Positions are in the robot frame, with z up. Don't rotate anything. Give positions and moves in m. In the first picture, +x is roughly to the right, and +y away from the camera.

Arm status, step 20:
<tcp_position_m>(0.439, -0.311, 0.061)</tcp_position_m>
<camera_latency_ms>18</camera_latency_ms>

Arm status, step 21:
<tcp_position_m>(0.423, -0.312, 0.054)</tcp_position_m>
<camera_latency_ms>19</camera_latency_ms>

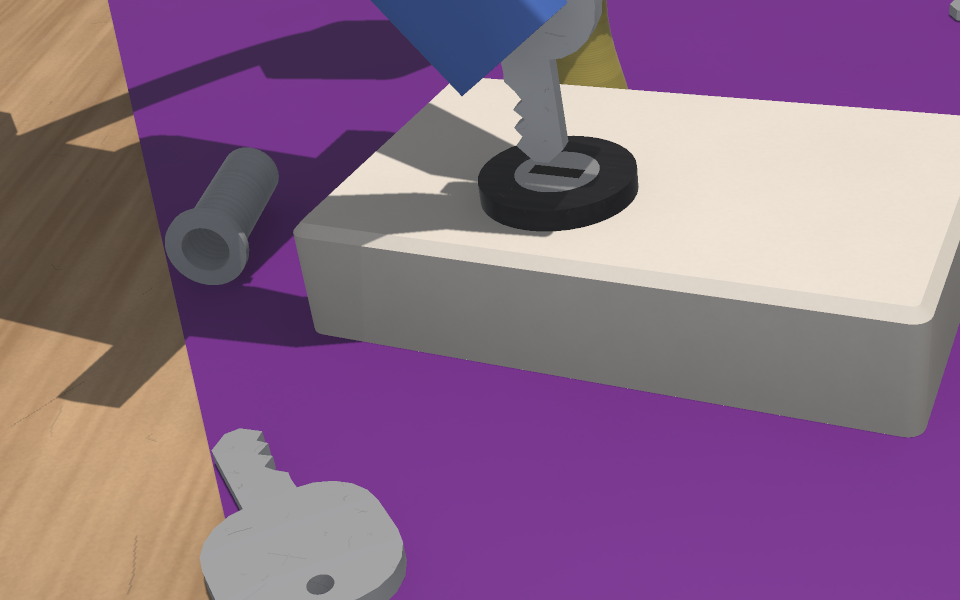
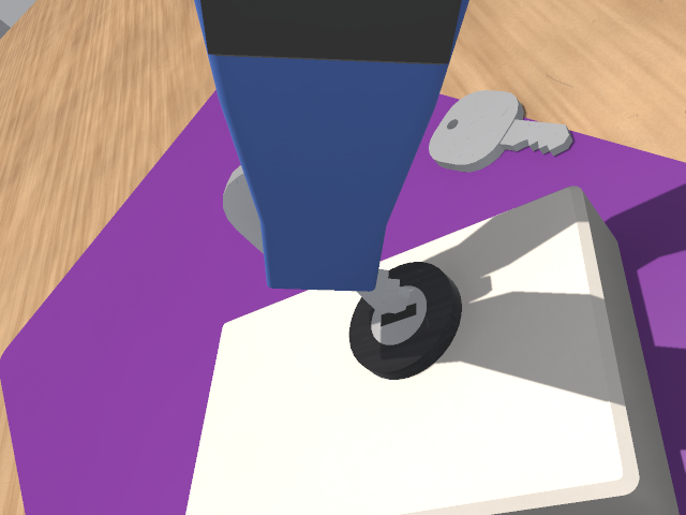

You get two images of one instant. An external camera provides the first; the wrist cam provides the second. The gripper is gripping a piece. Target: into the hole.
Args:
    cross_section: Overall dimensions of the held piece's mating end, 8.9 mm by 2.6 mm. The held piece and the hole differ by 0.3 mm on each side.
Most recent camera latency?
19 ms

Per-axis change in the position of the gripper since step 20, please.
(-0.016, -0.001, -0.007)

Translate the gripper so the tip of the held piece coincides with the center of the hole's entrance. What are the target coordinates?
(0.425, -0.313, 0.052)
